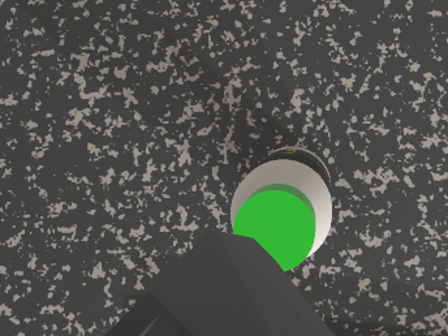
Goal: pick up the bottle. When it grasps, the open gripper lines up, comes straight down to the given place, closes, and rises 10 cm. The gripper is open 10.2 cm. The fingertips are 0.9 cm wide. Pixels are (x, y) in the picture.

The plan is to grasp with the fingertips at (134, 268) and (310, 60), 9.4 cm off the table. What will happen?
The fingers miss it, and close on air.
